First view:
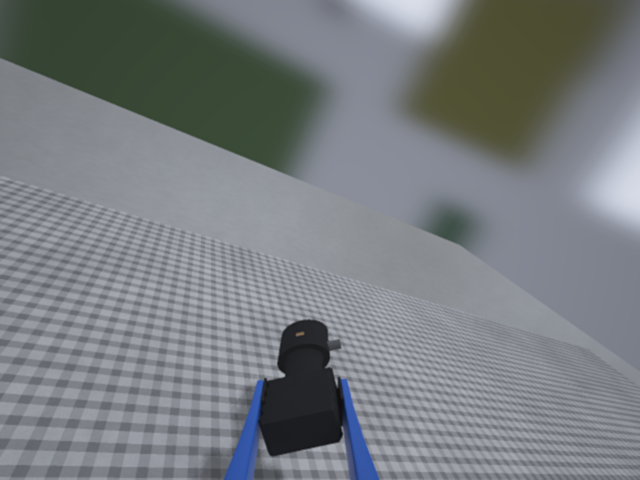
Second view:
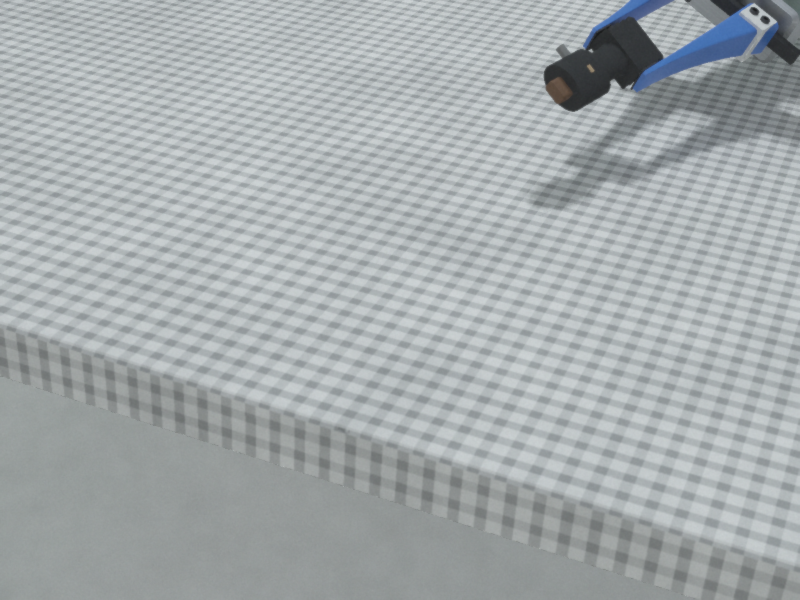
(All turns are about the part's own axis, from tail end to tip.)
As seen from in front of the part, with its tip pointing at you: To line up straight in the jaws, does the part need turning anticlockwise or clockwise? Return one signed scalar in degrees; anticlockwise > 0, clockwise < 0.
13.7
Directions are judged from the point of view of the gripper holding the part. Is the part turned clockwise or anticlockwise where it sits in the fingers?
anticlockwise
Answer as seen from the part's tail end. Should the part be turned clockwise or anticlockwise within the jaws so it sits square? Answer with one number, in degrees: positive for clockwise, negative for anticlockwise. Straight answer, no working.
13.7
